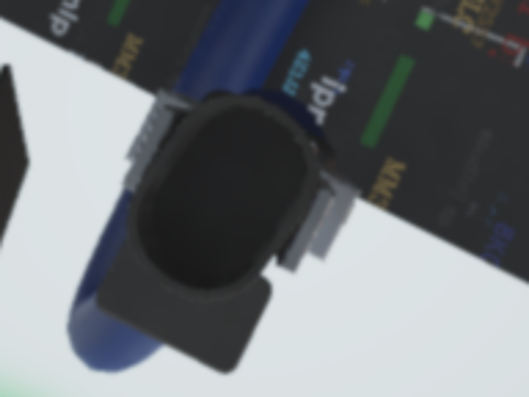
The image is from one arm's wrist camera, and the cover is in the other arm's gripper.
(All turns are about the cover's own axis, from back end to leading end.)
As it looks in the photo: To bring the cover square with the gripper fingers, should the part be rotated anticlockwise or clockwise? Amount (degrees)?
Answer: Anticlockwise, 8 deg
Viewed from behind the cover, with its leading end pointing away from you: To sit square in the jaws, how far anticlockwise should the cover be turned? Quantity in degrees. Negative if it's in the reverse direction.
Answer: -8
